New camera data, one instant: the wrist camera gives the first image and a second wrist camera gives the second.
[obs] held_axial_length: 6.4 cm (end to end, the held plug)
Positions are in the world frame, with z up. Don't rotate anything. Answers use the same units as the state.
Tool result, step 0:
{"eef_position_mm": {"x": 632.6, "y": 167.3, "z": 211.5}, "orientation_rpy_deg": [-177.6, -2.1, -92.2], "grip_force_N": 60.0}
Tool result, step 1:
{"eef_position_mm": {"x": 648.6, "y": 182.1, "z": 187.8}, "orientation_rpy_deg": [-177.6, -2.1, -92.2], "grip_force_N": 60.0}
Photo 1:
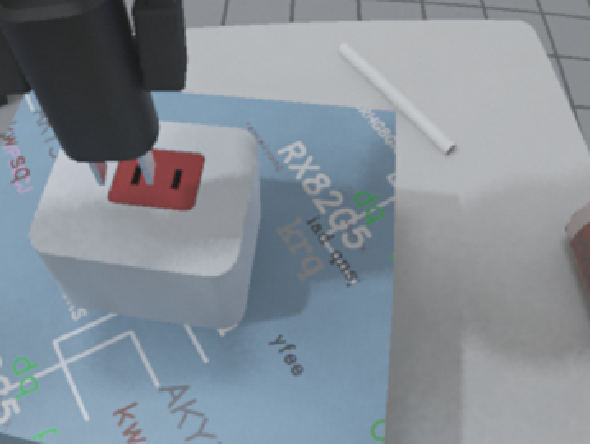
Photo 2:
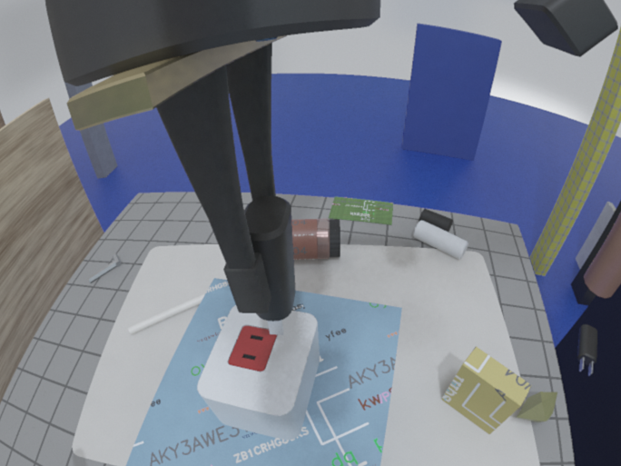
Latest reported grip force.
60.0 N
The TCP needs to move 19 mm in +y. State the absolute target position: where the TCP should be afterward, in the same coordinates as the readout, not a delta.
{"x": 648.6, "y": 201.1, "z": 187.8}
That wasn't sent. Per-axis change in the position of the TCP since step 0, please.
{"x": 16.0, "y": 14.8, "z": -23.7}
